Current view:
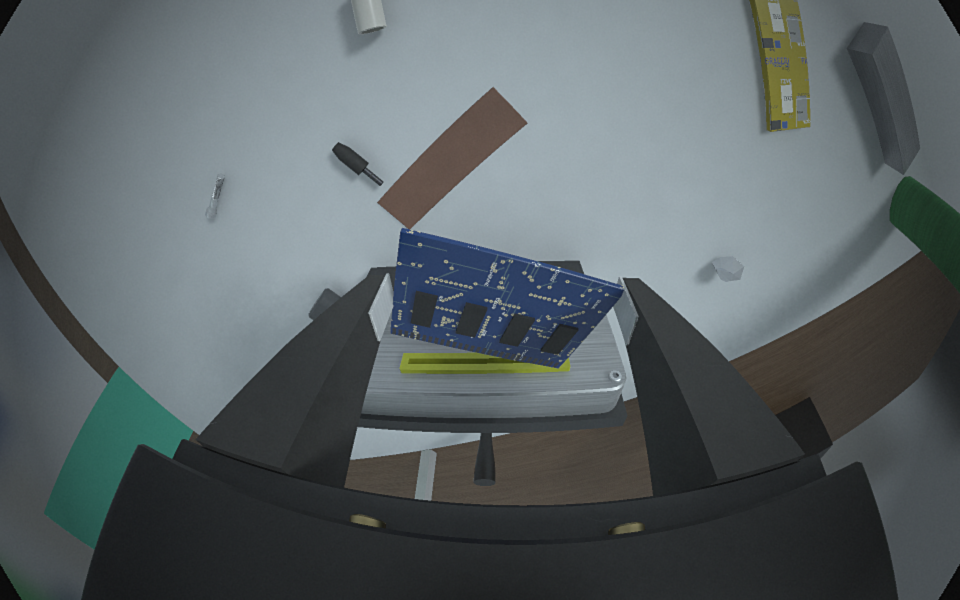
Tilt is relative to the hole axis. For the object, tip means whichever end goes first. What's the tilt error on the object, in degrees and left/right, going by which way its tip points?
17.3° left
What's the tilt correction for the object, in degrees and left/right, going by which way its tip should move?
17.3° right
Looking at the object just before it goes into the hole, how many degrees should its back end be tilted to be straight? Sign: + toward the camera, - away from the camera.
-12.5°
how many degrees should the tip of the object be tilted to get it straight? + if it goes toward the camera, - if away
+12.5°
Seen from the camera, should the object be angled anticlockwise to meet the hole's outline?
Yes
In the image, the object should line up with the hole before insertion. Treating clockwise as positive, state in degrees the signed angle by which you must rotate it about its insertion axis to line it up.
-1.6°
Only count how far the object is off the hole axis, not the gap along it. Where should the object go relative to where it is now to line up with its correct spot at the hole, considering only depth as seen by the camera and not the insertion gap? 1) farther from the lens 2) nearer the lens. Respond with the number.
1
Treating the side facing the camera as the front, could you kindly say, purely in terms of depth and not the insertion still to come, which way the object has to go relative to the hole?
Toward the back
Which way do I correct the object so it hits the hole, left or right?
right
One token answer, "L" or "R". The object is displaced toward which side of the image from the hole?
L
